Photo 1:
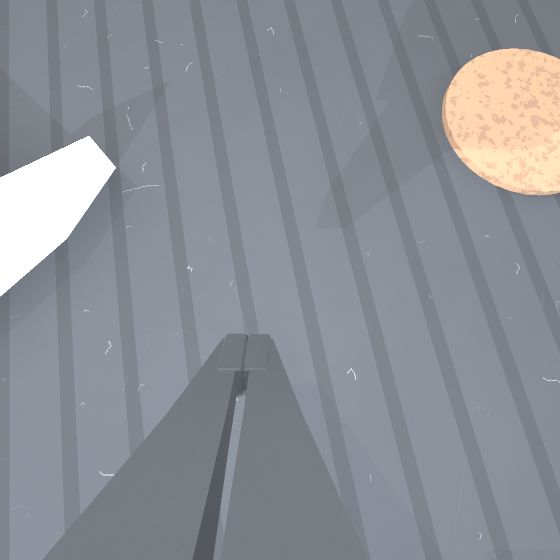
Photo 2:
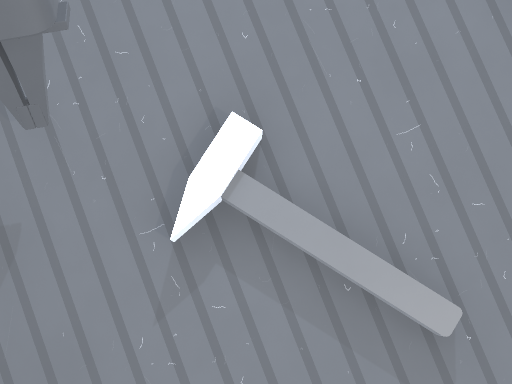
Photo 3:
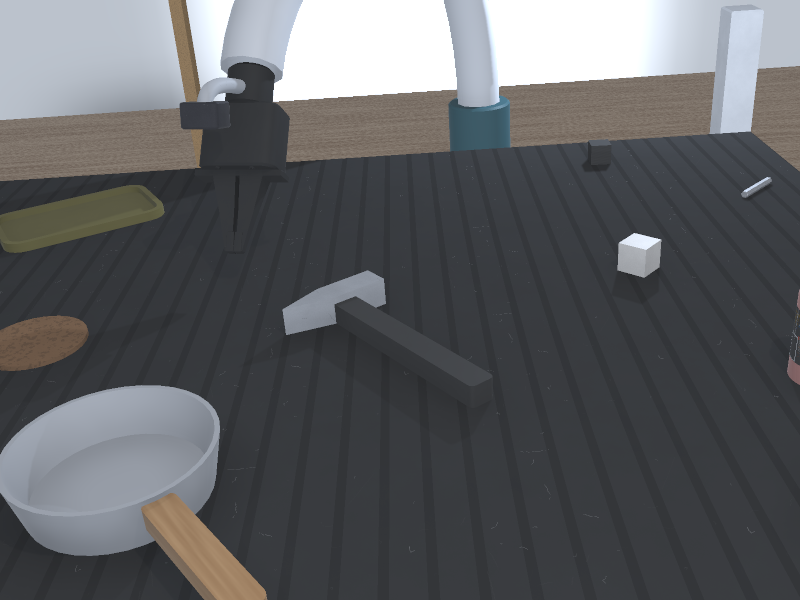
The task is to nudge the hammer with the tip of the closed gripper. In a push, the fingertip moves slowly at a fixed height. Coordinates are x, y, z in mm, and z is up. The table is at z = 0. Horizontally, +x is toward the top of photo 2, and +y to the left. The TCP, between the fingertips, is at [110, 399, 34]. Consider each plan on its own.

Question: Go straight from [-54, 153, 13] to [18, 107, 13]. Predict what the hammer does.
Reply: It slides, and turns counterclockwise by about 20° (seen from above).

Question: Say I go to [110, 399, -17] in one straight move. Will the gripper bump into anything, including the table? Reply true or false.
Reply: true

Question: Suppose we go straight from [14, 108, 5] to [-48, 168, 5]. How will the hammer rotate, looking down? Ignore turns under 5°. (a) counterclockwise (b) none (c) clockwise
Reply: c

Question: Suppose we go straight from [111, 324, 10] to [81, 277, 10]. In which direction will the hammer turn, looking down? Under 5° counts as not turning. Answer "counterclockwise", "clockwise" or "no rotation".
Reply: no rotation
